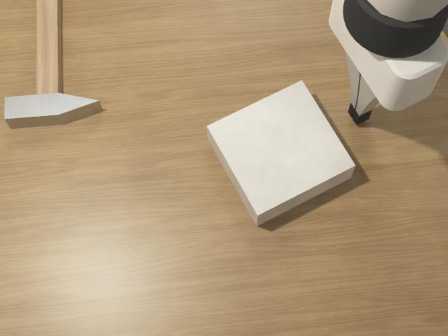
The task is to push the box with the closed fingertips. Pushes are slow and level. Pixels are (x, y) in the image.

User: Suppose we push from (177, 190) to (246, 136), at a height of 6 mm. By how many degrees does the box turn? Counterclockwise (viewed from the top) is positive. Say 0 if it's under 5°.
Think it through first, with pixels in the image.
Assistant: In the image, it goes mostly right.
The center of mass is at (279, 152). Projected to the push's height, it's at (278, 156).
The push's line passes above the center of mass.
Pushing right, above the center of mass, turns it clockwise.
Answer: -21
